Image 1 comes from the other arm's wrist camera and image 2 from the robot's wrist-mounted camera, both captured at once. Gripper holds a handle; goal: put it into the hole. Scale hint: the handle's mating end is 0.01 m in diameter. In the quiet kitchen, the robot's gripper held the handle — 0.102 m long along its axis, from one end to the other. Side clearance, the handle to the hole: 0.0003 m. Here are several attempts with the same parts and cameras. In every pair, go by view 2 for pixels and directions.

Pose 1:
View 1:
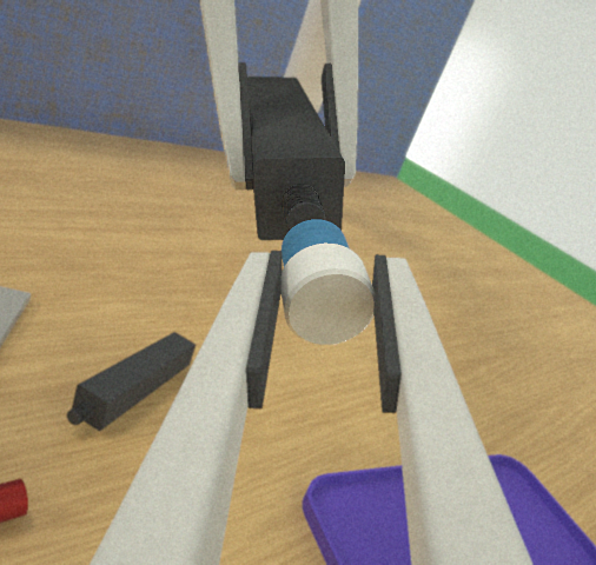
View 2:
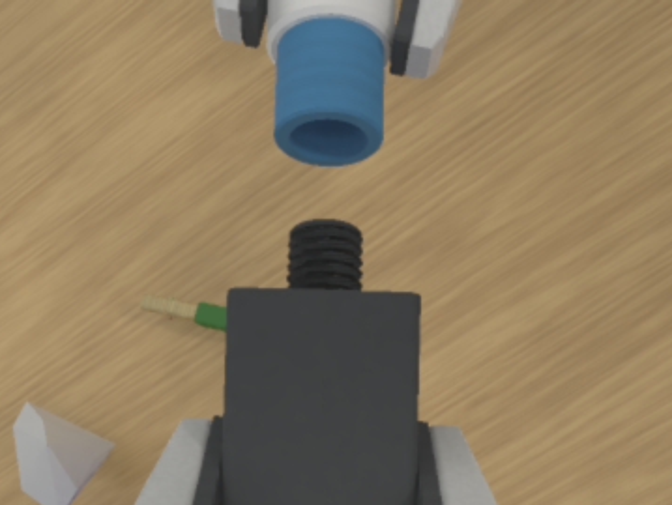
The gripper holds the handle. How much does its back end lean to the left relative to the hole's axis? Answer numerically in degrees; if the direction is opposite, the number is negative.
0

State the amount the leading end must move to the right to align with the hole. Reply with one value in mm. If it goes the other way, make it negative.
0.0

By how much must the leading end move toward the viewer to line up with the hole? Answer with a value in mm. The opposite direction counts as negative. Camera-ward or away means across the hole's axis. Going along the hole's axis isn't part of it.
0.0
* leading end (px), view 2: (325, 233)
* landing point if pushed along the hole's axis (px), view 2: (328, 140)

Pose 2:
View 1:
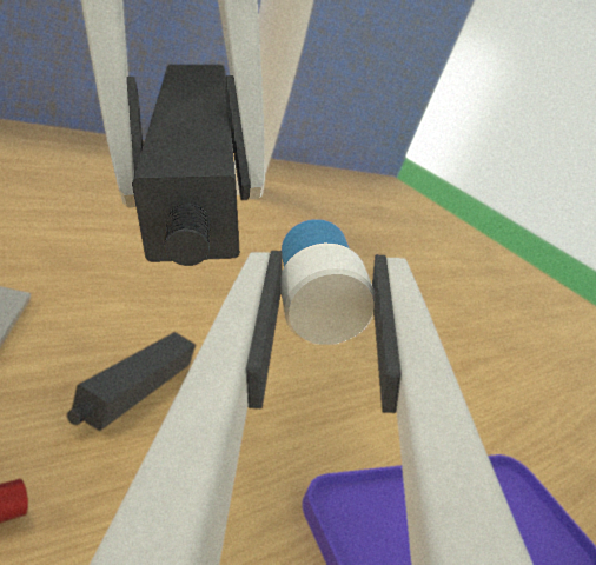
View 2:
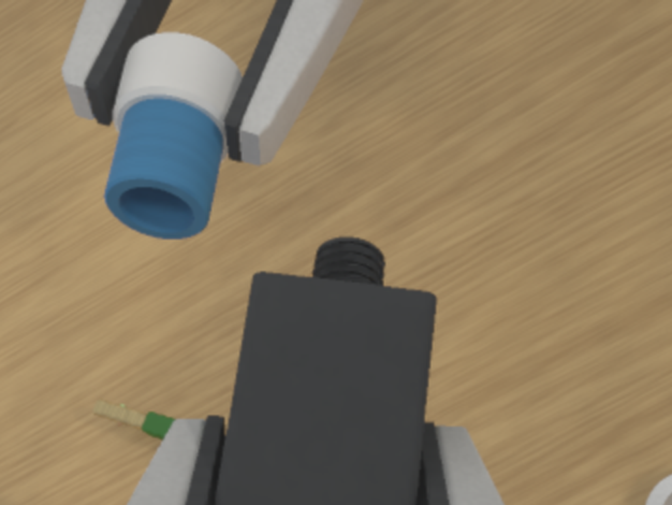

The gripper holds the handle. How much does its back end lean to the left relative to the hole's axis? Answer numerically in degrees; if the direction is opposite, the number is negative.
1

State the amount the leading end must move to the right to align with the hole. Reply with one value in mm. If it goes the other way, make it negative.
-27.4
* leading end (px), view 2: (350, 257)
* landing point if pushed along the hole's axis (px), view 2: (353, 236)

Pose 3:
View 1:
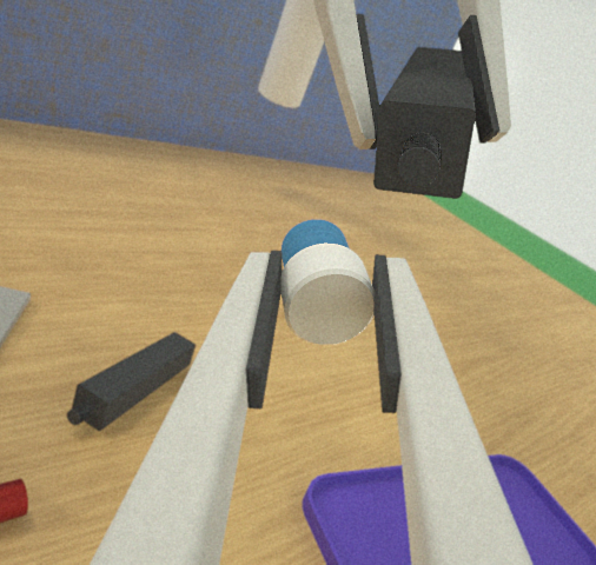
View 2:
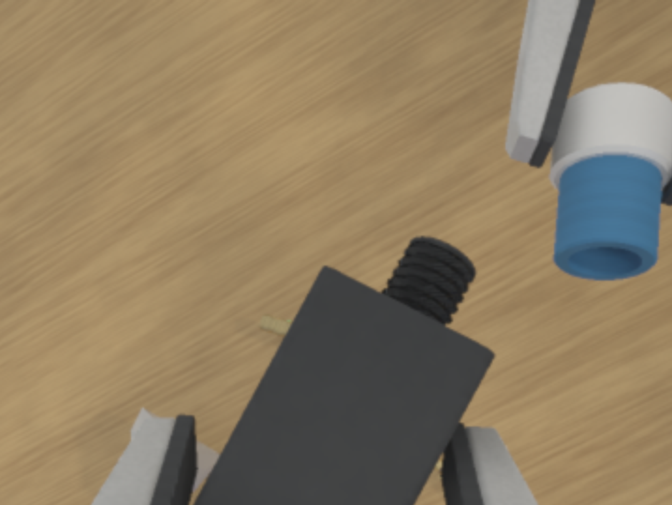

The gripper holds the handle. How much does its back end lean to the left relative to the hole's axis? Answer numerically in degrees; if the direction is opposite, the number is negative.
21

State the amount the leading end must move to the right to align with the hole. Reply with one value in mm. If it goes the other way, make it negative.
21.7

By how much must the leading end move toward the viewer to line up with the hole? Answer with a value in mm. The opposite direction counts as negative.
-19.4
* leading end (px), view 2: (443, 257)
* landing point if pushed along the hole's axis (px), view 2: (449, 195)

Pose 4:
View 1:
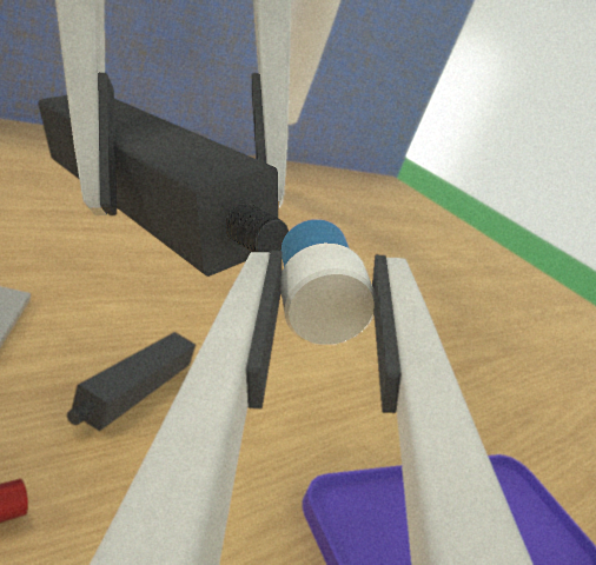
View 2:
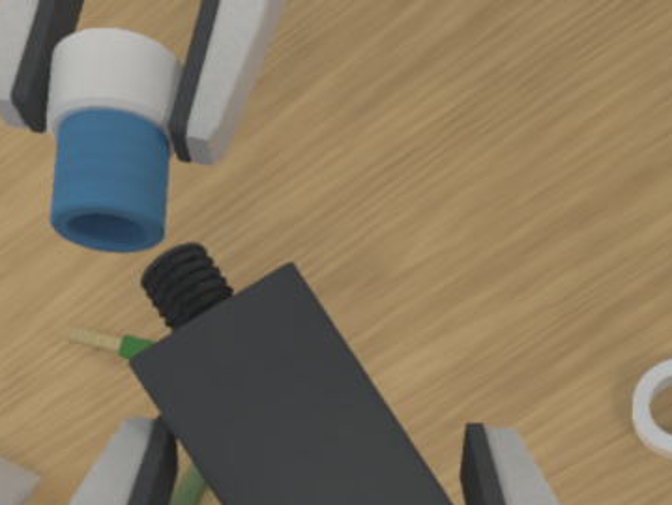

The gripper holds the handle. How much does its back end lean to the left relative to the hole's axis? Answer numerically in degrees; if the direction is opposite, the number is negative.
-34

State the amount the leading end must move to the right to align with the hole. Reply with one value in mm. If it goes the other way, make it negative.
-8.4
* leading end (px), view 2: (171, 265)
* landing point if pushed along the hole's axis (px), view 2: (173, 233)

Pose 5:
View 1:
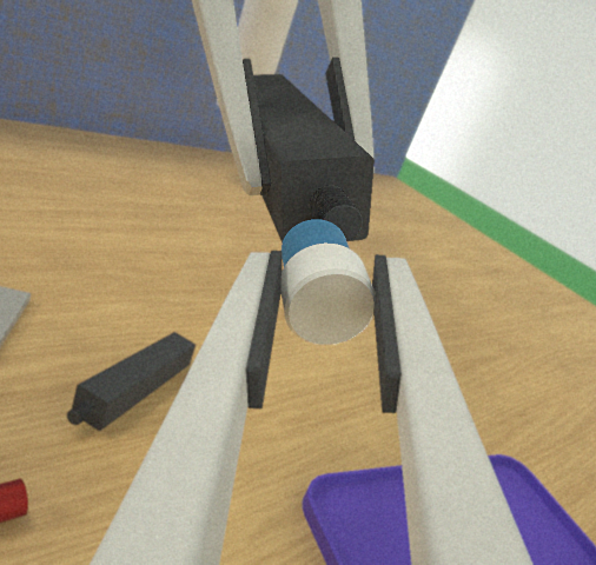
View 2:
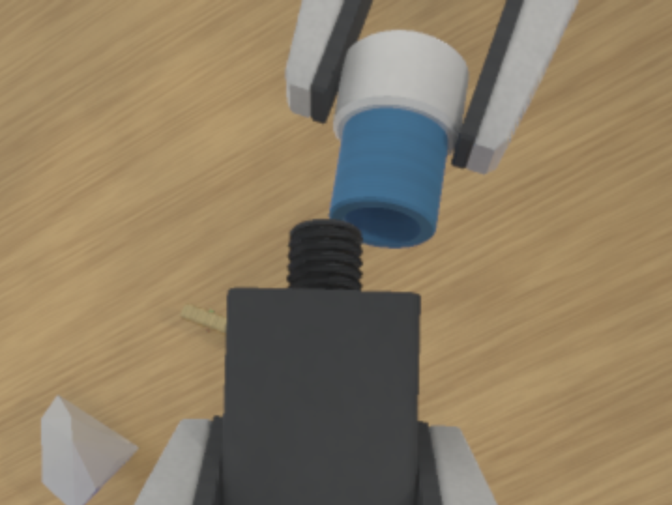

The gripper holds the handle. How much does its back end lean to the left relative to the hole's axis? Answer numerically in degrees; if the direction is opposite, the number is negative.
-7

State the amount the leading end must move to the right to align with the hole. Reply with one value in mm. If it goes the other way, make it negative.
7.2

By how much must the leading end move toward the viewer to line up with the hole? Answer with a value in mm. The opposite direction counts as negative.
-3.3
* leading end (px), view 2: (325, 233)
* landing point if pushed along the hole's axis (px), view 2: (330, 206)

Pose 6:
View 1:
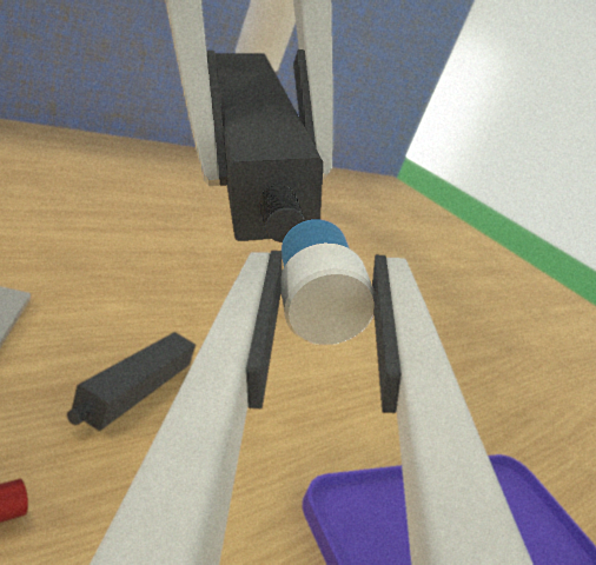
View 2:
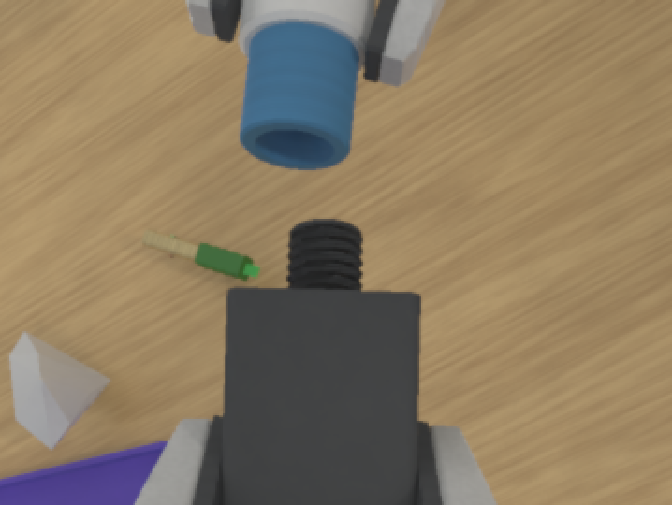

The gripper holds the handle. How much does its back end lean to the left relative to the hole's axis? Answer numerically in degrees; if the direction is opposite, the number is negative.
-4

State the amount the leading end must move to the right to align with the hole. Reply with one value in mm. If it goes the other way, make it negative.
-5.2
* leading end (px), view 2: (325, 233)
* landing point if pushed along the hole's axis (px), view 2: (333, 151)
